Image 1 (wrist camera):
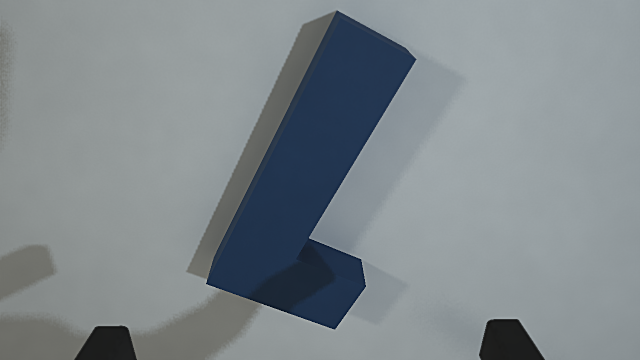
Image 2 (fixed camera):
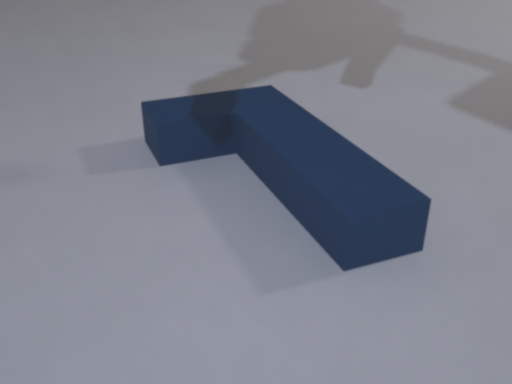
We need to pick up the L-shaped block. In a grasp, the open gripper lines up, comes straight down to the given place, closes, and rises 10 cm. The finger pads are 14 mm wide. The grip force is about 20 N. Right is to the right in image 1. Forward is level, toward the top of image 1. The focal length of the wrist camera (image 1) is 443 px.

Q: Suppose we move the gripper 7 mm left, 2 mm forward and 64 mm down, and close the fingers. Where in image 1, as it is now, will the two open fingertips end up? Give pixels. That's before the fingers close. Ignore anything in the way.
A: (171, 209) and (409, 206)

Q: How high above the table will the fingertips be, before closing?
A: 23 mm

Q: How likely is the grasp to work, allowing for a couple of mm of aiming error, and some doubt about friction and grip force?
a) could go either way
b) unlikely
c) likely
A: b

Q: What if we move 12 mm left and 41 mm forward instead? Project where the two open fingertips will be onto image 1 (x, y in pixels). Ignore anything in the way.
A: (41, 215) and (461, 211)

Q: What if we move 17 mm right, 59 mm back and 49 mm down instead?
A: (240, 351) and (458, 347)

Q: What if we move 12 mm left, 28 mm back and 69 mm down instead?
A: (173, 264) and (388, 261)
